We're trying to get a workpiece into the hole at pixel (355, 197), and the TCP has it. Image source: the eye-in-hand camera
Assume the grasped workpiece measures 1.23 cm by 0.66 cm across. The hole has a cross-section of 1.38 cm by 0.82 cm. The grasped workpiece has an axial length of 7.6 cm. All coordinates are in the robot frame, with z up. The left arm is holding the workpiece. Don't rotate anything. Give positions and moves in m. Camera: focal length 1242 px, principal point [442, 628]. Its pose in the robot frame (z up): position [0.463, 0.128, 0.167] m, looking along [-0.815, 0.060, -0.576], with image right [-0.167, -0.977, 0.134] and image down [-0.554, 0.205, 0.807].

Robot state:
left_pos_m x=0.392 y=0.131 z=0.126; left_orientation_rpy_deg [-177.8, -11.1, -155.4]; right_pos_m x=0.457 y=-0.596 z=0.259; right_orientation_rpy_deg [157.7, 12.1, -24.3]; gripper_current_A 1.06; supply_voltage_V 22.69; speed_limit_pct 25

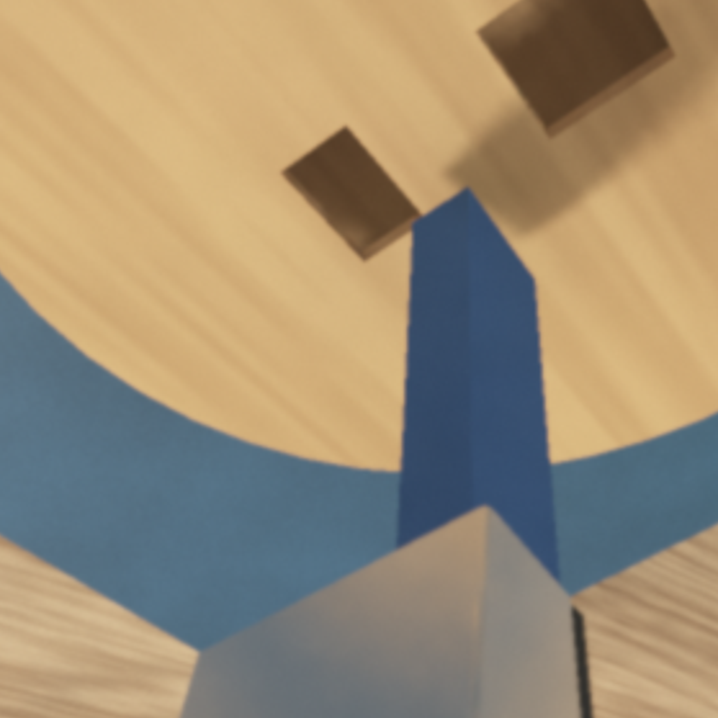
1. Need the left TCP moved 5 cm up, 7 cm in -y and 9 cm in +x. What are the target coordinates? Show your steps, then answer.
Now at x=0.392 y=0.131 z=0.126
Move by x=0.090 y=-0.070 z=0.050
x: 0.392 + 0.090 = 0.482
y: 0.131 - 0.070 = 0.061
z: 0.126 + 0.050 = 0.176
Answer: x=0.482 y=0.061 z=0.176
